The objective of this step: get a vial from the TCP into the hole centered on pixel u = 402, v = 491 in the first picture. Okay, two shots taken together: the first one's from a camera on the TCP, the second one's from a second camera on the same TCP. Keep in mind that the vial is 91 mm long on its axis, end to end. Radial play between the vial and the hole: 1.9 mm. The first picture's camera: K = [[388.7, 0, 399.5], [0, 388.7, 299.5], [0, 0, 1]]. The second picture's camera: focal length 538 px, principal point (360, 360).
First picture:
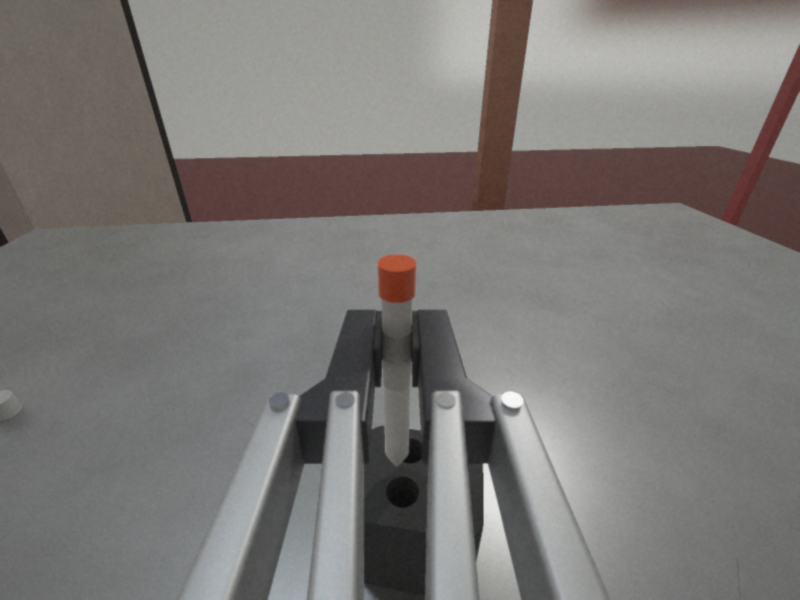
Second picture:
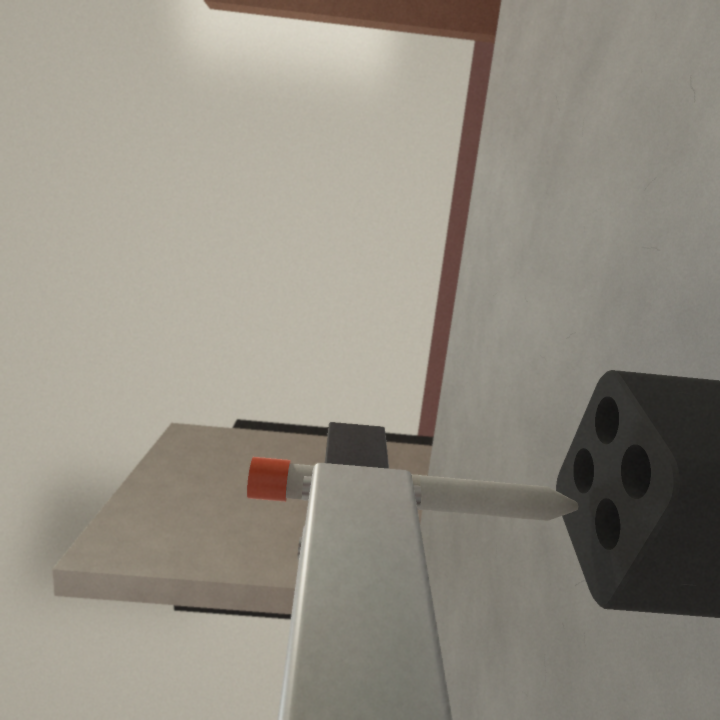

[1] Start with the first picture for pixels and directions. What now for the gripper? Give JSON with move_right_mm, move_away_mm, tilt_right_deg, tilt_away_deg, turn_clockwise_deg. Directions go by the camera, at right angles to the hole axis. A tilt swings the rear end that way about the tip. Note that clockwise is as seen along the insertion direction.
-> {"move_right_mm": 2.3, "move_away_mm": -9.4, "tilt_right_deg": 0, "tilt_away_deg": 0, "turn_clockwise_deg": 0}
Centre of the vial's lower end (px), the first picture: (396, 463)
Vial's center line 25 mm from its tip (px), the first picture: (396, 421)
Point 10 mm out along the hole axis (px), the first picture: (402, 475)
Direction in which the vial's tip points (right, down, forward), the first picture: [0.00, 0.85, 0.52]
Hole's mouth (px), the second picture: (607, 523)
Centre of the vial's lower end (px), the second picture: (576, 506)
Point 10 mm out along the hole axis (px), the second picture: (569, 520)
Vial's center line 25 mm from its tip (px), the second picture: (488, 498)
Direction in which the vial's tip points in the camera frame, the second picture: [0.99, 0.10, 0.04]
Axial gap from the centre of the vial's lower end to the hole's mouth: 4 mm
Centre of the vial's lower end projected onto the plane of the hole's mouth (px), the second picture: (590, 507)
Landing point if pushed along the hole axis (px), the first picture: (396, 470)

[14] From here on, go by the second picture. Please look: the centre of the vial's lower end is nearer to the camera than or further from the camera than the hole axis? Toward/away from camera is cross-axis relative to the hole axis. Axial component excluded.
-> Further

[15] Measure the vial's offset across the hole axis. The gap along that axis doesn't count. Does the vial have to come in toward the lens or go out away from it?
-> in

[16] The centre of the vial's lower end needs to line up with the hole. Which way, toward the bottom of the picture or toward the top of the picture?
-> Down

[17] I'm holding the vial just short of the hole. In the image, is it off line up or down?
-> up
